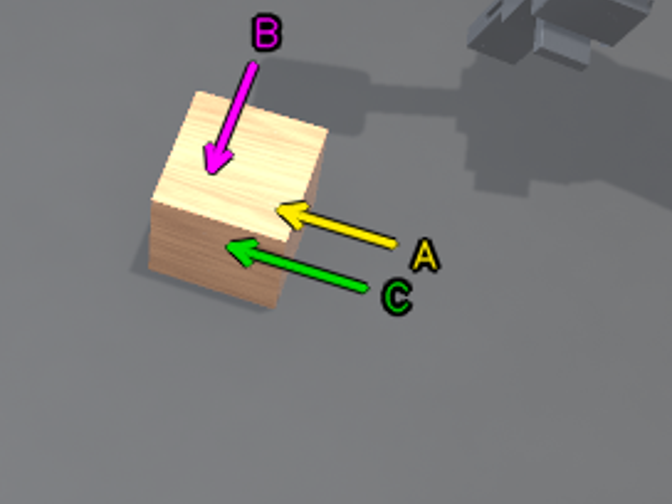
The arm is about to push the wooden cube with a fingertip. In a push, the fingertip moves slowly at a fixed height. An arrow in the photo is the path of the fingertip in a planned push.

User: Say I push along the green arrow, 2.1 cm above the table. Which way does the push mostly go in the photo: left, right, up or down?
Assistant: left

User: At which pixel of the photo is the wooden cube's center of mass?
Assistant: (236, 200)

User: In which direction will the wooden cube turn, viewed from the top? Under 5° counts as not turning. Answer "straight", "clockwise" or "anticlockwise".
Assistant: clockwise
